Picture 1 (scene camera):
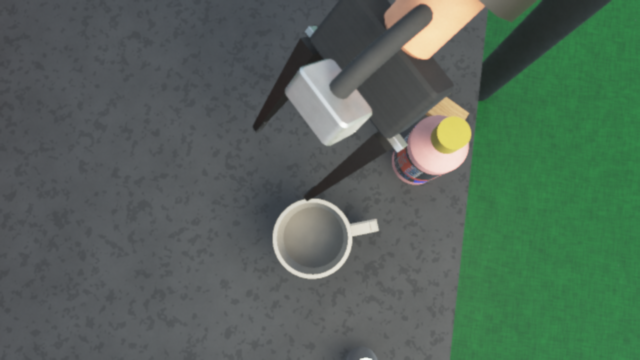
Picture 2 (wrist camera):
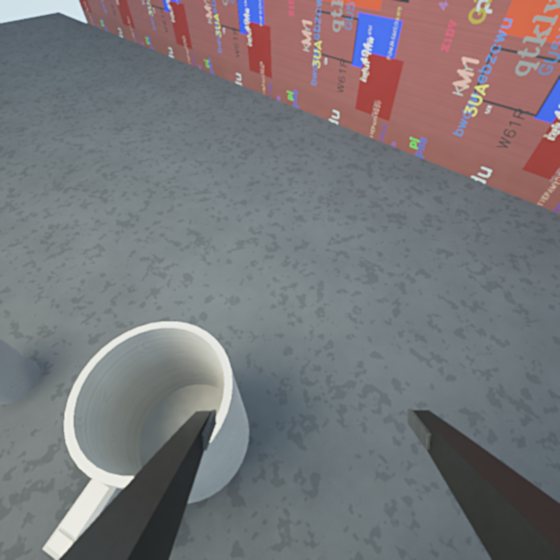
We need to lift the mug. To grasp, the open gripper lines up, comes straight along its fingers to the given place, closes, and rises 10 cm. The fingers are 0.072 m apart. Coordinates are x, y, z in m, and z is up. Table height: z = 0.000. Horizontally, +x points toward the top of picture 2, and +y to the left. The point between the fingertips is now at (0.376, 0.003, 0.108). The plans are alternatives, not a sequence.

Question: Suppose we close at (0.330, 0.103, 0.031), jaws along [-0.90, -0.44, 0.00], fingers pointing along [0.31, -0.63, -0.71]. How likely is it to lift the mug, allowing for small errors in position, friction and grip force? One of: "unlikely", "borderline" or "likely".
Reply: unlikely

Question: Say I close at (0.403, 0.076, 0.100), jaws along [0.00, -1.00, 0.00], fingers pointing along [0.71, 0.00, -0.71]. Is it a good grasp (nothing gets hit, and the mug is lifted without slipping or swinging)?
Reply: No

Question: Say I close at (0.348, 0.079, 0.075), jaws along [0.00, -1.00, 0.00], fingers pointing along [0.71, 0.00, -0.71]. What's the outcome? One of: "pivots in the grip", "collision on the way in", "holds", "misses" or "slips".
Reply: collision on the way in
